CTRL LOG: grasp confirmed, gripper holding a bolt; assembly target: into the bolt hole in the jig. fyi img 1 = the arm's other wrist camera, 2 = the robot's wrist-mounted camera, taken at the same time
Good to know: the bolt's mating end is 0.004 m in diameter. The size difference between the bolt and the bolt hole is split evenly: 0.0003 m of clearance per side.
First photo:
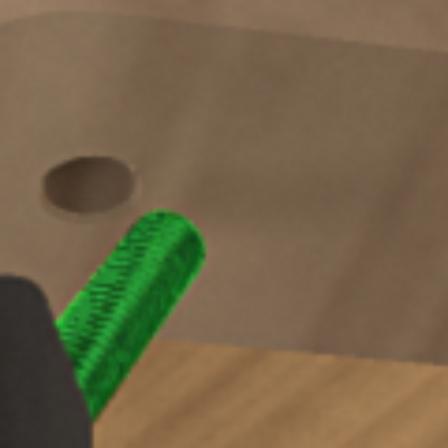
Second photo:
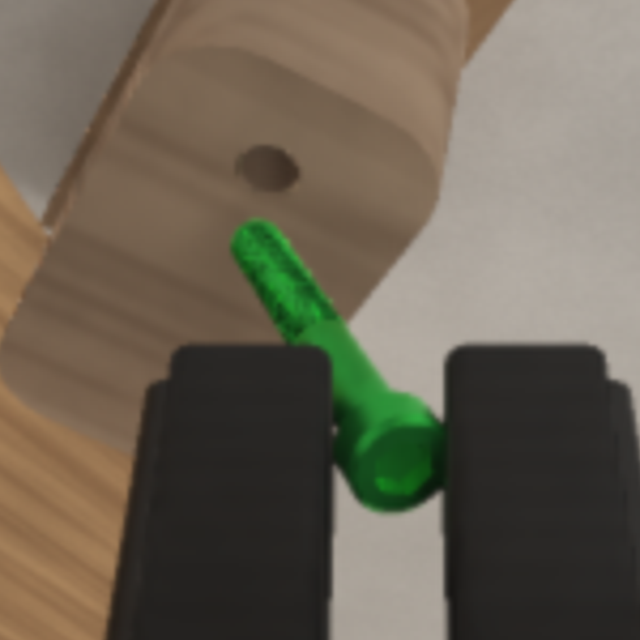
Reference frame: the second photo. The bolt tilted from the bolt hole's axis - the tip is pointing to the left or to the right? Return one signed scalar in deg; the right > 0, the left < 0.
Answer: -20

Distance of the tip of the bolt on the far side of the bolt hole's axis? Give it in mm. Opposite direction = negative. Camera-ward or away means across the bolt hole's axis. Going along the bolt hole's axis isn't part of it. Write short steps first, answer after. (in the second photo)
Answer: The second photo: tip at (255, 242), bolt hole at (268, 172)
The first photo: tip at (168, 244), bolt hole at (90, 190)
Let g be the gap along the axis, d the offset away from the second photo's camera, and s the offset to the right in the second photo
s ≈ 0.7 mm
In the second photo it looks 5.3 mm out along the axis: 0.68 g + 0.73 d = 5.3
In the first photo it looks 3.5 mm across the axis (right is positive): 0.99 d + 0.1 s = 3.5
Solving: g = 4.1 mm, d = 3.5 mm
Answer: 3.5

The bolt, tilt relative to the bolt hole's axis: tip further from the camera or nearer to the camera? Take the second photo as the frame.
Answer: further
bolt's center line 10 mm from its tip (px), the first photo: (92, 347)
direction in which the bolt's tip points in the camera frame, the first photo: [0.41, -0.40, 0.82]
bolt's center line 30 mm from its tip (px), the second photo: (387, 444)
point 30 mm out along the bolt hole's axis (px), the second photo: (162, 500)
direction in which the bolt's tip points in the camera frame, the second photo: [-0.33, -0.31, 0.89]
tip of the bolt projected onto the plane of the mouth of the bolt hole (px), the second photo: (267, 206)
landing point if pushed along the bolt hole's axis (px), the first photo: (160, 179)
